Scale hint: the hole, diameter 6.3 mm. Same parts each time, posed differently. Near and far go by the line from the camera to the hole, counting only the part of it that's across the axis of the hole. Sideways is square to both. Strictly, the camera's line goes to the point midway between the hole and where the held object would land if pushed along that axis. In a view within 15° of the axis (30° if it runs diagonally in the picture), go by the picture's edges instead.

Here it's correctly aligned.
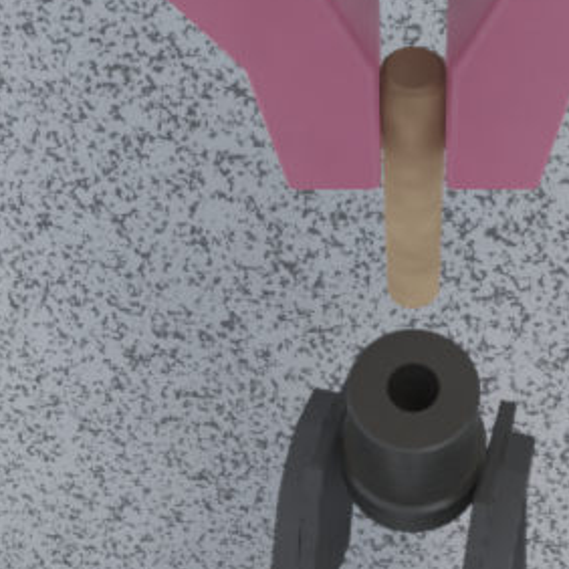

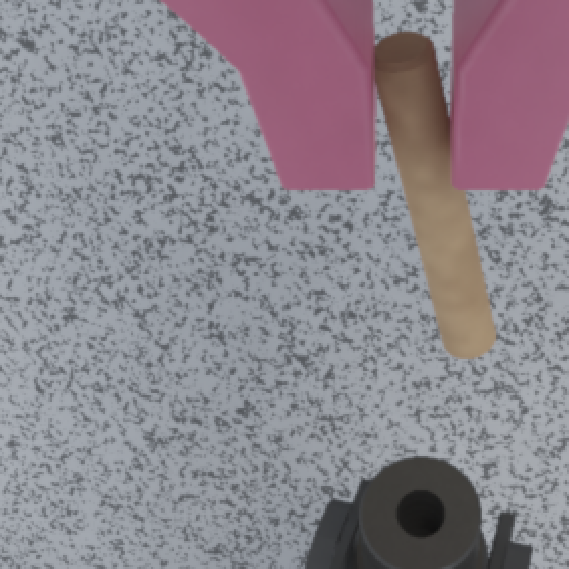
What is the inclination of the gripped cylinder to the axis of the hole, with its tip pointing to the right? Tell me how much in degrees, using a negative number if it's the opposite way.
12
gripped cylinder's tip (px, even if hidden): [470, 341]

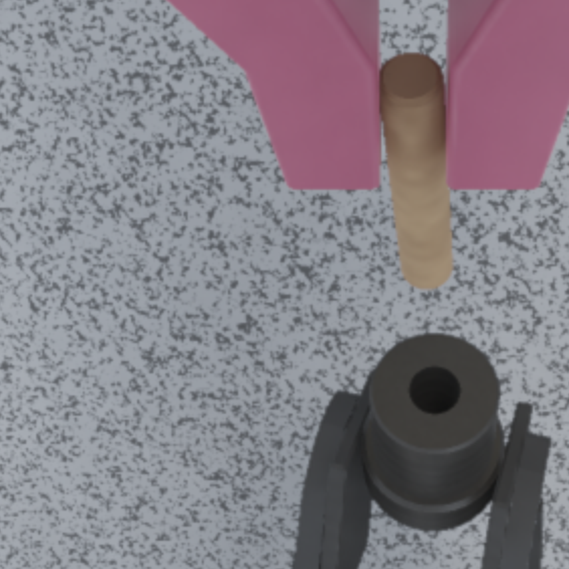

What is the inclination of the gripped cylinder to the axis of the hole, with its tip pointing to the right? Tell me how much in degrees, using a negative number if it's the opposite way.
3
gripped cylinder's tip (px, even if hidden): [427, 268]

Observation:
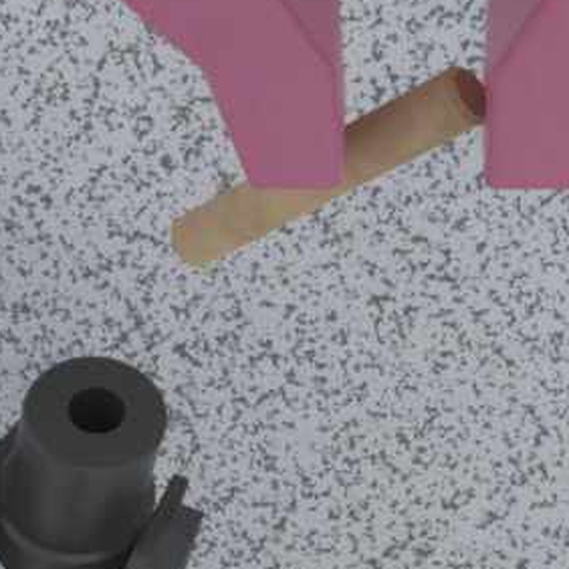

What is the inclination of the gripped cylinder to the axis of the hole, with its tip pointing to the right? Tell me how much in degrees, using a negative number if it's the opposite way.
-31
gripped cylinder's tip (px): [188, 243]

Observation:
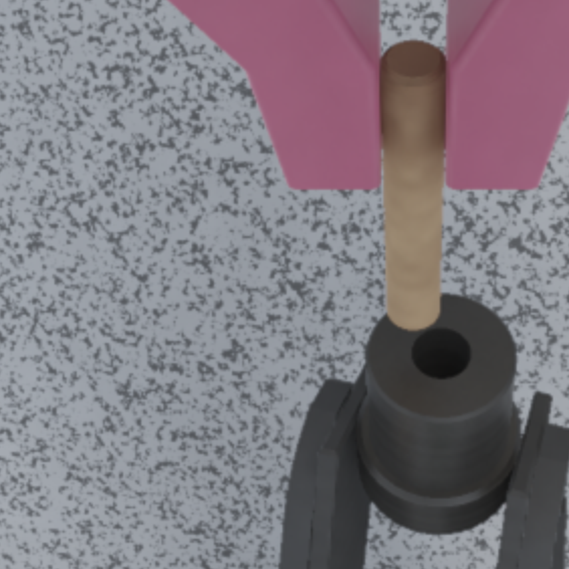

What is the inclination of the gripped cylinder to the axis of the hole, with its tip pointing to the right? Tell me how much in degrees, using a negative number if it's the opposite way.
0
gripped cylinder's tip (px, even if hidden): [413, 310]

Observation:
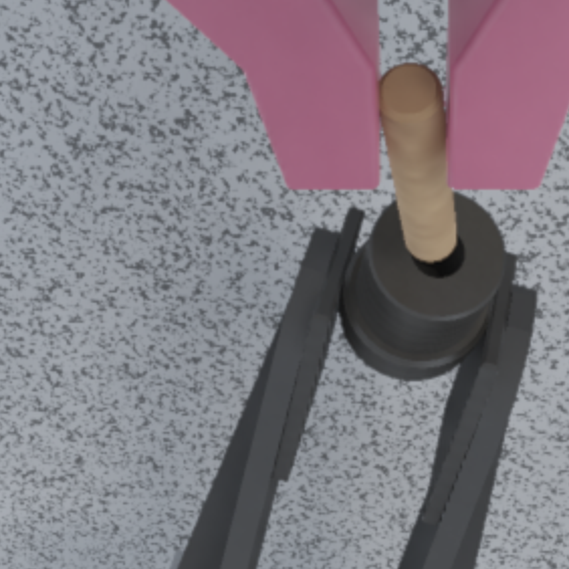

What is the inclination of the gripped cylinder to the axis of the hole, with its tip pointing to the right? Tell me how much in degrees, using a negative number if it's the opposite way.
10
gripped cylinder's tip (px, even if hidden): [430, 238]

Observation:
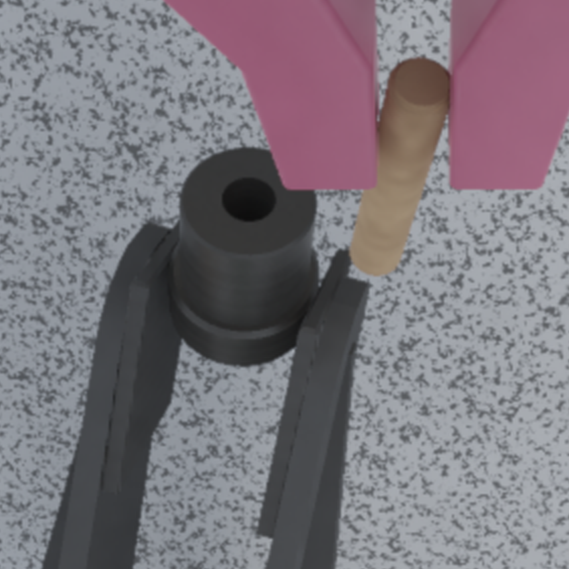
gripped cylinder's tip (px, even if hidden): [375, 253]

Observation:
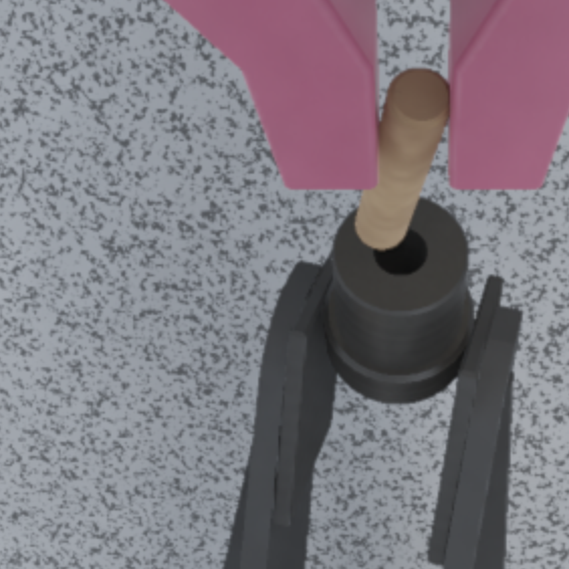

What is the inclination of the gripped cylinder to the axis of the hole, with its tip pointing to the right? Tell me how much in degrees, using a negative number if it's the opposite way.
-5
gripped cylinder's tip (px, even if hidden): [380, 225]
